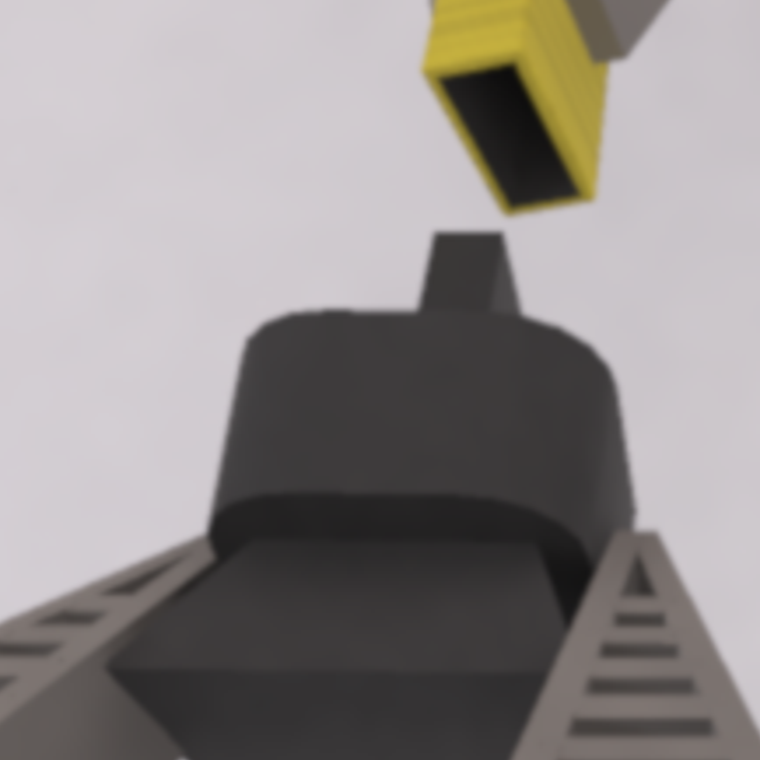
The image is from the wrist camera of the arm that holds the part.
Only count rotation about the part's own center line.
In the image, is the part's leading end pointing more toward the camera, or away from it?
away
